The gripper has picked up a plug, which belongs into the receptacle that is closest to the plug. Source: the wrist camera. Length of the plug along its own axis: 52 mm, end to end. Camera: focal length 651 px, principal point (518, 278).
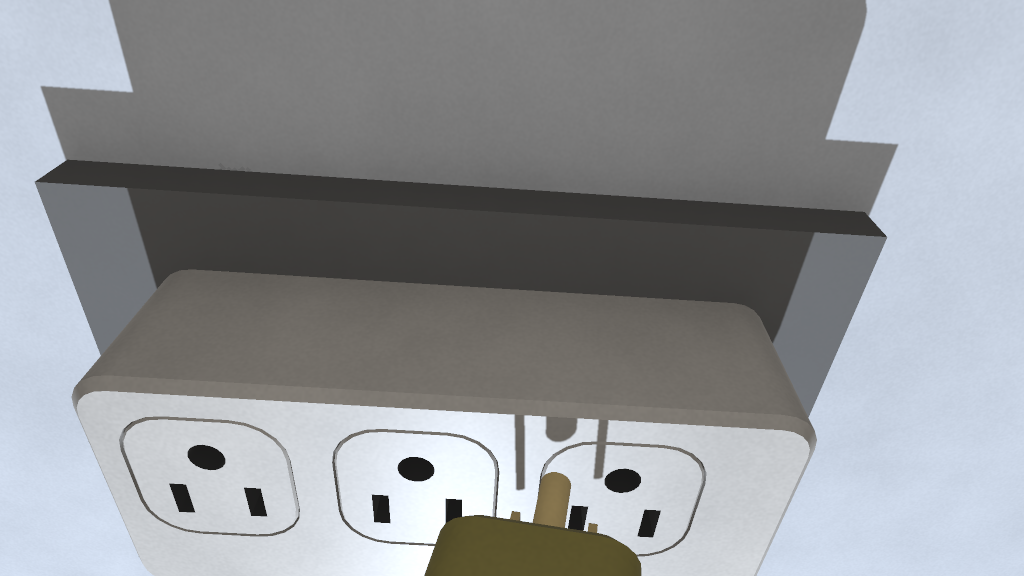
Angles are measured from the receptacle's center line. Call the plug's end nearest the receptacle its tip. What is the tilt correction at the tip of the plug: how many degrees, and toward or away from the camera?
6° toward the camera

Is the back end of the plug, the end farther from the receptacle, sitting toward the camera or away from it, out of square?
Toward the camera

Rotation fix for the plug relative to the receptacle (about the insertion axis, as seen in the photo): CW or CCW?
CW

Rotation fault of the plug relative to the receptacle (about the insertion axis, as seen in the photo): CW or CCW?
CCW

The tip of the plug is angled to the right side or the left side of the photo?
It is angled to the right side.

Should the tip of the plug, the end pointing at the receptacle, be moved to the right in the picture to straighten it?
No

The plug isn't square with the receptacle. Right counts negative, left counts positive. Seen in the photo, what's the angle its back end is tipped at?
9°

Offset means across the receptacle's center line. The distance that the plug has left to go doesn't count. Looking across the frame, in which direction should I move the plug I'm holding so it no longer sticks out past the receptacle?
To the right.

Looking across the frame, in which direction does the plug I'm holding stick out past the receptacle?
To the left.

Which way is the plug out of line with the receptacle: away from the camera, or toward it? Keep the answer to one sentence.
It is out of line toward the camera.

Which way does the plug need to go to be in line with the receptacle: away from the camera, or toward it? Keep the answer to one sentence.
It needs to go away from the camera.
